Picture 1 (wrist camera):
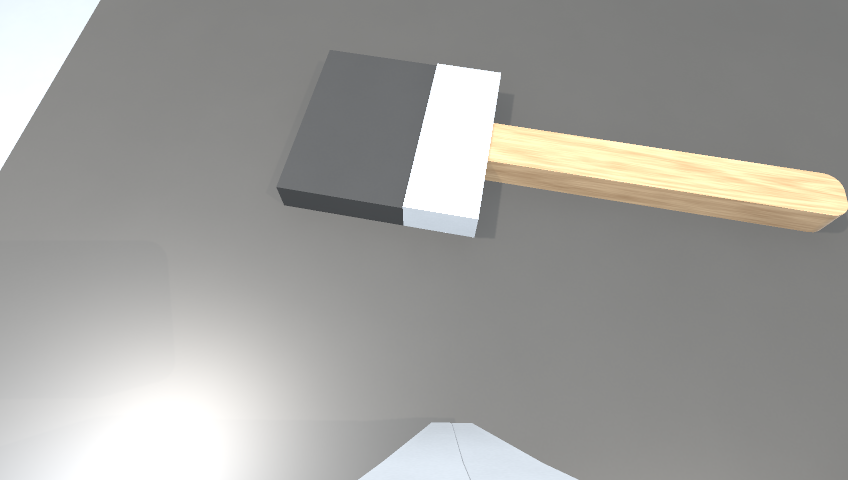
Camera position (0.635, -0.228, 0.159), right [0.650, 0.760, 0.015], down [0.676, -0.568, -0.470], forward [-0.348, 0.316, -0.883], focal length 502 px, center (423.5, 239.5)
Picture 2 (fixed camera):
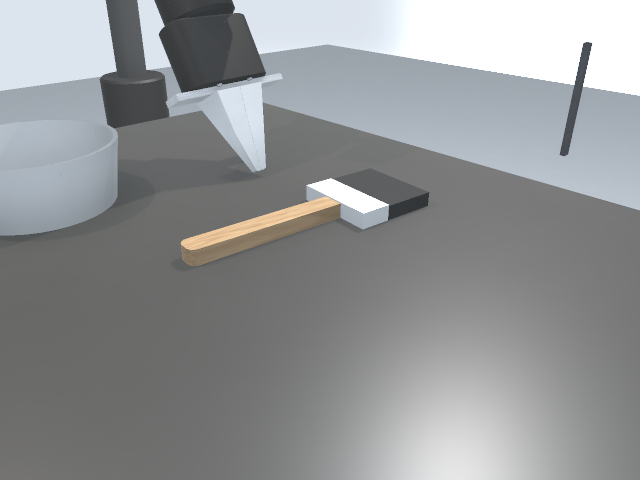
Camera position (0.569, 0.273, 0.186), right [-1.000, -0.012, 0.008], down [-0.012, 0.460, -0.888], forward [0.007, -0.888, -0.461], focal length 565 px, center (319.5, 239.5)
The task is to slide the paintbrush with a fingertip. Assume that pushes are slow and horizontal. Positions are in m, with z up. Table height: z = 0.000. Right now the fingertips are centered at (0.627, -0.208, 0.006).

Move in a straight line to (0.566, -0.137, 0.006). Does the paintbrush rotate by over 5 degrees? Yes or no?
No
